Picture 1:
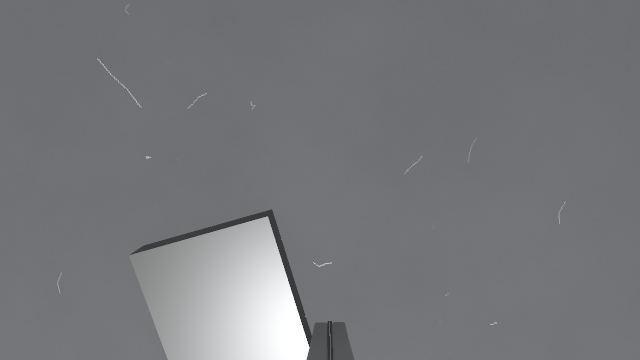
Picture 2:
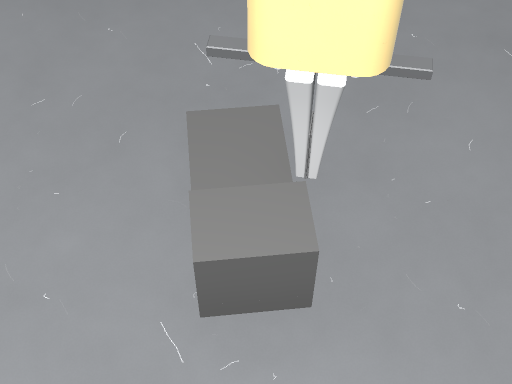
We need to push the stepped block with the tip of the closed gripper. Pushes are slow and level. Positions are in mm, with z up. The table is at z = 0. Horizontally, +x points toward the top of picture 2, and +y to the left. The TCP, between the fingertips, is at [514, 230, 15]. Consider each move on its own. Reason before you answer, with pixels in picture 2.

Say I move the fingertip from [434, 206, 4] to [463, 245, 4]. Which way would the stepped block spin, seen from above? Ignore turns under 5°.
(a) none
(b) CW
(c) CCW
Center of mass: [247, 220]
Path: [363, 309] to [281, 258]
The line of the push goes through the center of mass.
The fingertip meets that side 43° from head-on, so it slides along it, and the force ends up left of the center of mass.
That turns it clockwise.
Answer: b

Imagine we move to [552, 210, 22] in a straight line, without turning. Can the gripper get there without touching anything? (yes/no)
Path of the gripper's tip: [307, 167] to [341, 107]
Height above the table: 15 mm to 22 mm
Nothing is in the way.
Answer: yes

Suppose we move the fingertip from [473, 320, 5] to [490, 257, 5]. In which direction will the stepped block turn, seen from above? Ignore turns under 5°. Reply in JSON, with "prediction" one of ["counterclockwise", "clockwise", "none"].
Center of mass: [247, 220]
Path: [133, 239] to [257, 214]
Looking along the push, its line passes 12 mm left of the center of mass.
Pushing on the left turns it clockwise.
Answer: {"prediction": "clockwise"}

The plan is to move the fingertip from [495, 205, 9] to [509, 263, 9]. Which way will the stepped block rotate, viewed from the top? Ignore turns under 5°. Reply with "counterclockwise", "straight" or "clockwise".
Center of mass: [247, 220]
Path: [355, 202] to [245, 181]
Looking along the push, its line passes 32 mm right of the center of mass.
Pushing on the right turns it counterclockwise.
Answer: counterclockwise

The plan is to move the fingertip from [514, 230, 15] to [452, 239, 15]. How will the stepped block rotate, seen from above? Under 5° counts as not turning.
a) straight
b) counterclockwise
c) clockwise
Center of mass: [247, 220]
Path: [307, 167] to [293, 265]
Looking along the push, its line passes 26 mm left of the center of mass.
Pushing on the left turns it clockwise.
Answer: c

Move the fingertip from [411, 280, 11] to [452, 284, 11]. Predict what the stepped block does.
Center of mass: [247, 220]
Path: [206, 347] to [201, 270]
Looking along the push, its line passes 25 mm left of the center of mass.
Pushing on the left turns it clockwise.
Answer: It slides, and turns clockwise by about 20° (seen from above).

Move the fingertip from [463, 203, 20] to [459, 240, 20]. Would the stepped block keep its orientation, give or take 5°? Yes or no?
Center of mass: [247, 220]
Path: [368, 241] to [291, 248]
Looking along the push, its line passes 19 mm left of the center of mass.
Pushing on the left turns it clockwise.
Answer: No
